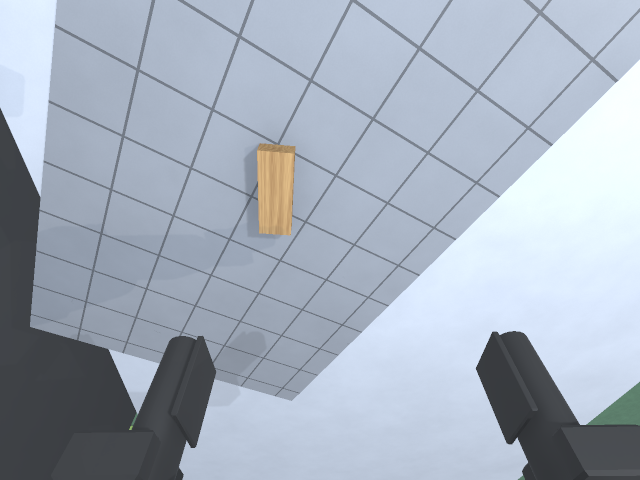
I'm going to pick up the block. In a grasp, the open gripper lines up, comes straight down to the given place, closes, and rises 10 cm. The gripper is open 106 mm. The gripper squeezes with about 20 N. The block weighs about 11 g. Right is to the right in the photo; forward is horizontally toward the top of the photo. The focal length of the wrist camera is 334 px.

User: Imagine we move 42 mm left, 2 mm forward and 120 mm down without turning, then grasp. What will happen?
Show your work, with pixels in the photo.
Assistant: Open fingertips: [194, 196] and [351, 194]
Their height above the table: 15 mm
Way in: clear.
Between the pads: nothing. They close 2 mm short of it.
Answer: The fingers miss it, and close on air.

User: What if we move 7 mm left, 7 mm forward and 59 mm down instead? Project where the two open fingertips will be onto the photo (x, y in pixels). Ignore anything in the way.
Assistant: [224, 247] and [428, 243]

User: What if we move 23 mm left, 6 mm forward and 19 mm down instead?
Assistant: [164, 306] and [414, 302]
